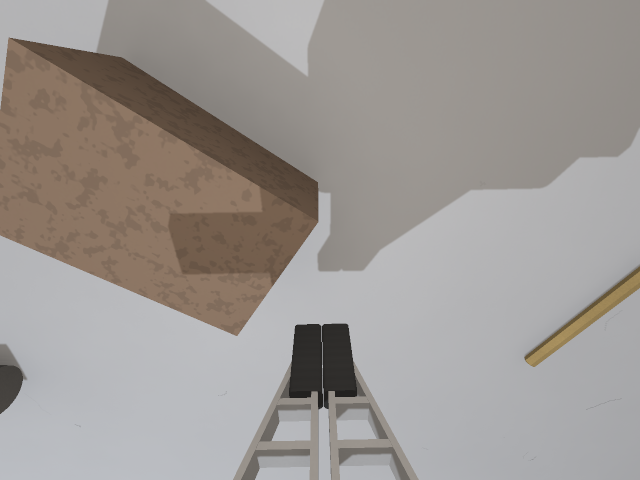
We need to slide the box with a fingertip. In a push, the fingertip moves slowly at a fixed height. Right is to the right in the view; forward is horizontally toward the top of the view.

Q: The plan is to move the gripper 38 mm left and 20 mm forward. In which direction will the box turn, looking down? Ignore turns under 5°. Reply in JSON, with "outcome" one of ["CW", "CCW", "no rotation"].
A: {"outcome": "CW"}

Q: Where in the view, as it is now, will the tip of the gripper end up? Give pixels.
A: [216, 293]

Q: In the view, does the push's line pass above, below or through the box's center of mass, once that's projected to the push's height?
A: Below it

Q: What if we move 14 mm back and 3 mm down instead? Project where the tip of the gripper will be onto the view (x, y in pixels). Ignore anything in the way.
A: [321, 352]

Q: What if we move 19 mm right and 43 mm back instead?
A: [363, 399]

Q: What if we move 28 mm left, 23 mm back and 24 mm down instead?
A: [266, 330]

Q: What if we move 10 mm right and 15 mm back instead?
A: [344, 359]

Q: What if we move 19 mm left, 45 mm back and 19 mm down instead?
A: [285, 367]

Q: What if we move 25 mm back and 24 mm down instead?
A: [320, 331]
